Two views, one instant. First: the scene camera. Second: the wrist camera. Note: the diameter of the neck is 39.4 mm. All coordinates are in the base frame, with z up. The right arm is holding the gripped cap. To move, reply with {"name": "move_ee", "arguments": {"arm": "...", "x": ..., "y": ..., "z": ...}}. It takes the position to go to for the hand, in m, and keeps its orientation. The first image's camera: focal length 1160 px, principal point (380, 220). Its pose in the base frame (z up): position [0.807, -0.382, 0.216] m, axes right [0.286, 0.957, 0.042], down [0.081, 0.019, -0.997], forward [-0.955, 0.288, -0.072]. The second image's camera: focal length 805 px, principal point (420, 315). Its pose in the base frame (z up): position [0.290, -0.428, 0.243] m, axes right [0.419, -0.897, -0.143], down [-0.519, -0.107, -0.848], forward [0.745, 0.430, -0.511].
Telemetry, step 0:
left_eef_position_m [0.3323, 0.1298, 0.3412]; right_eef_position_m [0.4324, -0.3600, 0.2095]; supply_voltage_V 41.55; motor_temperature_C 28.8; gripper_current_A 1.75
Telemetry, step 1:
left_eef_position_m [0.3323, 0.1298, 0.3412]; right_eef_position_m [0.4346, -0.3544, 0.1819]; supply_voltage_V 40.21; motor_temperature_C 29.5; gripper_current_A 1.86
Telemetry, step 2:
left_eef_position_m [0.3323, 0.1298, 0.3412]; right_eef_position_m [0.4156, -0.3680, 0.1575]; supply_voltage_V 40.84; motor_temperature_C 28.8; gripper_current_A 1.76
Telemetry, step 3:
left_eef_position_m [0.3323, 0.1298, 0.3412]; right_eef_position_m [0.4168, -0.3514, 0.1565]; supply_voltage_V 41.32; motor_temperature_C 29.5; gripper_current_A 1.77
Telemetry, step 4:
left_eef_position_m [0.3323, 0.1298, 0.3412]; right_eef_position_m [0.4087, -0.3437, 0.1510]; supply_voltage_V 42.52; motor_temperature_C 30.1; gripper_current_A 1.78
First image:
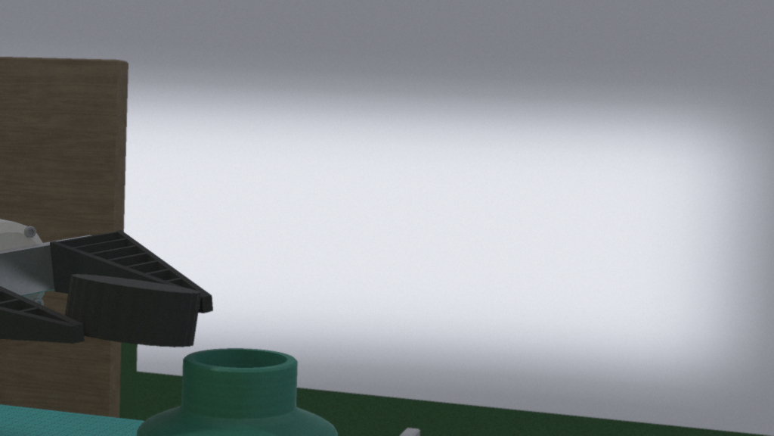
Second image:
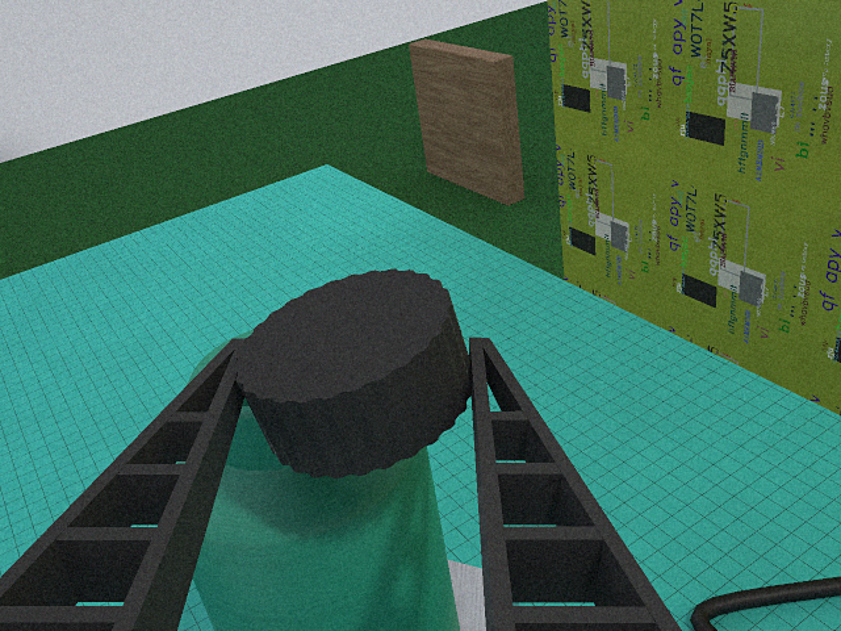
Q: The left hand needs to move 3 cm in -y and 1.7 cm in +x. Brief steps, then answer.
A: Now at [0.3323, 0.1298, 0.3412]
Move by [0.0170, -0.0300, 0.0000]
x: 0.3323 + 0.0170 = 0.3493
y: 0.1298 - 0.0300 = 0.0998
z: 0.3412 + 0.0000 = 0.3412
Answer: {"name": "move_ee", "arguments": {"arm": "left", "x": 0.3493, "y": 0.0998, "z": 0.3412}}

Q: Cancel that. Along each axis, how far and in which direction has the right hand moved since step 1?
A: [-0.0259, 0.0107, -0.0309]

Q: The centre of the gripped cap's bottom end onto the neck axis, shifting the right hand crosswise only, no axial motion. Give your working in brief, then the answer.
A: Now at [0.4087, -0.3437, 0.1510]
Move by [0.0130, 0.0369, 0.0000]
x: 0.4087 + 0.0130 = 0.4217
y: -0.3437 + 0.0369 = -0.3068
z: 0.1510 + 0.0000 = 0.1510
Answer: {"name": "move_ee", "arguments": {"arm": "right", "x": 0.4217, "y": -0.3068, "z": 0.1510}}
